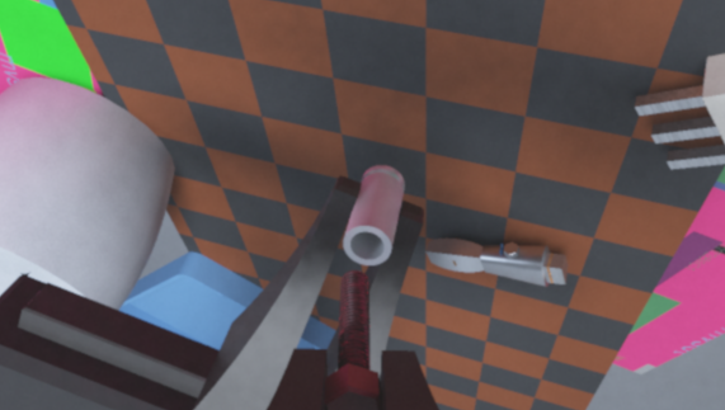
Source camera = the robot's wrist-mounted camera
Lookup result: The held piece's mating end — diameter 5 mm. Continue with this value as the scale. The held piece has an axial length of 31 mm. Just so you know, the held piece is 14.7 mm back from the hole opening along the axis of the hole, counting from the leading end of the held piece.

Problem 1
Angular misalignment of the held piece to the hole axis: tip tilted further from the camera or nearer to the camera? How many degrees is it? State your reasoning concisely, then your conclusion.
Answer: If it were straight, the held piece would be seen about 40° from end-on
It's seen about 35° from end-on
Its rear end leans 40 - 35 = 5° nearer to the camera, so its tip points further from the camera
Final answer: further, 5°
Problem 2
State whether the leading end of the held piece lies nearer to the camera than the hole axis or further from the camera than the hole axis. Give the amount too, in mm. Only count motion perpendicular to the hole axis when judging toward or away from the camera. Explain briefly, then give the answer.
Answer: Tip at [354, 281], hole at [367, 245]
Gap along the axis ≈ 14.7 mm
Pushed straight in, it lands at [367, 232]
Its miss has a component of 12.9 px nearer to the camera
Scale that way ≈ 4.25 px/mm
Offset = 12.9 / 4.25 = 3.0 mm
Final answer: nearer, 3.0 mm
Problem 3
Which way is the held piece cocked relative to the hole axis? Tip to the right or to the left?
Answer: left
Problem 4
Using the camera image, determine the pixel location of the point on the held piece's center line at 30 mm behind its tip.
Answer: [353, 405]
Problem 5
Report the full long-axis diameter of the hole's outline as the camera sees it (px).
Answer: 35 px
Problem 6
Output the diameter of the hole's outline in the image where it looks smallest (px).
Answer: 27 px
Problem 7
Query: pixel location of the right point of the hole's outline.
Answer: [383, 250]
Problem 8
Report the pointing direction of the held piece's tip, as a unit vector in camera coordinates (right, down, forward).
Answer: [0.04, -0.47, 0.88]
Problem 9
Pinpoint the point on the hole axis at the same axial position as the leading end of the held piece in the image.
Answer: [354, 295]
